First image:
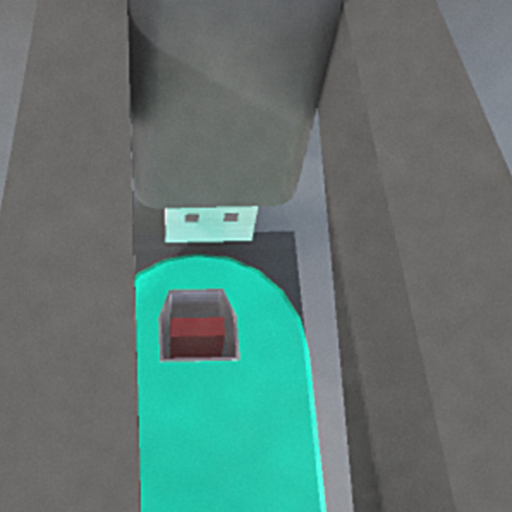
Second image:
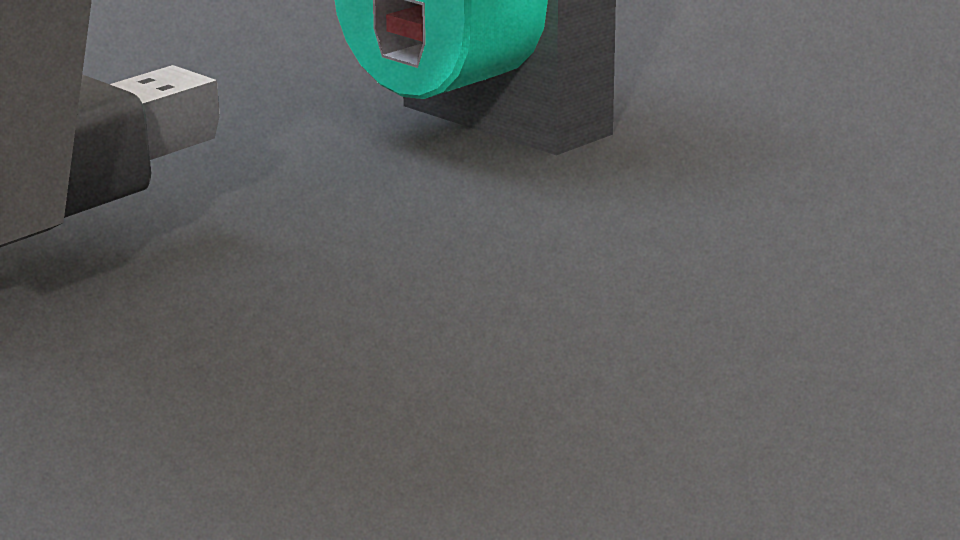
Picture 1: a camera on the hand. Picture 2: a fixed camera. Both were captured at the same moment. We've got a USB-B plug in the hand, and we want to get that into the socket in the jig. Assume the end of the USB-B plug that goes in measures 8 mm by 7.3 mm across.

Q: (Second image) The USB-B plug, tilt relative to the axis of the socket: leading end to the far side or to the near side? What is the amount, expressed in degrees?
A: near side, 1°
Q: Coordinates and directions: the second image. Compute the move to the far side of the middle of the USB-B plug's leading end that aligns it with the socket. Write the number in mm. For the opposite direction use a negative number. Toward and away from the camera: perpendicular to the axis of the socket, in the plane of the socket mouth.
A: -0.6
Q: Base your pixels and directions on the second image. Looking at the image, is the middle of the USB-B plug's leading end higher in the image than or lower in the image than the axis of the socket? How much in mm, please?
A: lower, 1.7 mm
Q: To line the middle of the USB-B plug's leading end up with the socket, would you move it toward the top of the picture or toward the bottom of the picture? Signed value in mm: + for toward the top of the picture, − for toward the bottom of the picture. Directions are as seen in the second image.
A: 1.7
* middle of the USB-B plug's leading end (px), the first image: [206, 206]
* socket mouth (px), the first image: [197, 324]
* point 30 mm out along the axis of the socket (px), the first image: [207, 230]
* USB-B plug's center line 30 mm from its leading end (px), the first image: [223, 37]
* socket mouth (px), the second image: [399, 29]
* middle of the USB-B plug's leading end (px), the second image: [198, 102]
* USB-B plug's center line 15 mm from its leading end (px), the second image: [90, 136]
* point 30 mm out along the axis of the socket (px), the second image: [210, 83]
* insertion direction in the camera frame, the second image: [0.70, -0.29, 0.66]
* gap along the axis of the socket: 31.8 mm
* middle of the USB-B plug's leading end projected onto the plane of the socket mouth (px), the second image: [400, 42]
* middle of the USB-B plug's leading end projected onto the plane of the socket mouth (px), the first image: [196, 310]
